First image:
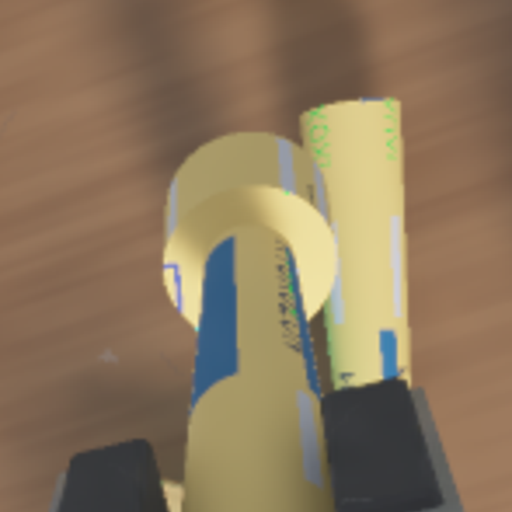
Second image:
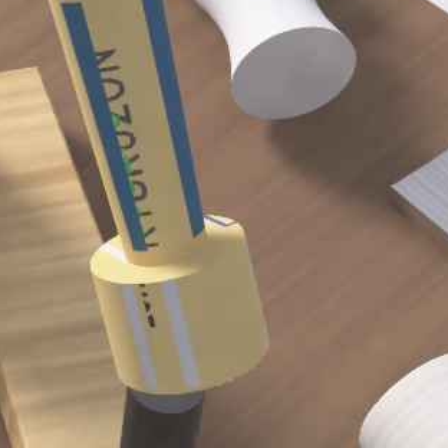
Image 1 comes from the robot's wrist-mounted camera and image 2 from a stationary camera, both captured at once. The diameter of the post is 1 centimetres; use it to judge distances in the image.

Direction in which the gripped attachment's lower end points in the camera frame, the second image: [0.25, 0.93, 0.28]
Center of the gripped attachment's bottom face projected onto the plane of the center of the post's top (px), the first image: (250, 223)
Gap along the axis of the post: 15.2 mm
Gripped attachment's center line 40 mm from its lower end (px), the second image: (117, 44)
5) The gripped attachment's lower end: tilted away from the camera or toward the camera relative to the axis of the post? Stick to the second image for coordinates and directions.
Toward
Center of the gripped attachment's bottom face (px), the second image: (193, 357)
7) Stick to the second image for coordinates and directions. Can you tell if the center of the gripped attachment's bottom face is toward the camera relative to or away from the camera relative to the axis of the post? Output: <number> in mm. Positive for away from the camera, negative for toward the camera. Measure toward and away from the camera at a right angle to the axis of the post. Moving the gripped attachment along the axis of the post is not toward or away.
-7.1
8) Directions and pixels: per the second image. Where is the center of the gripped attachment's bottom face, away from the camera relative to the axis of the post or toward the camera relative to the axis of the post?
Toward
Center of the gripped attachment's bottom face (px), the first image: (247, 207)
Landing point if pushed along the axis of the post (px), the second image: (181, 430)
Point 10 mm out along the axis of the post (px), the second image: (174, 333)
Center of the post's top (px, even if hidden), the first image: (234, 284)
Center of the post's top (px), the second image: (167, 380)
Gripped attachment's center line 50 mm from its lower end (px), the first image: (257, 445)
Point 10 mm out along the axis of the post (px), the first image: (231, 277)
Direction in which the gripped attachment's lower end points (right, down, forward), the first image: [0.10, -0.62, 0.78]
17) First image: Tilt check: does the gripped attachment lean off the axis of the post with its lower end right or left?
Left
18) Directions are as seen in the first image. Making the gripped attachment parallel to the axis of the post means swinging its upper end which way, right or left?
Left
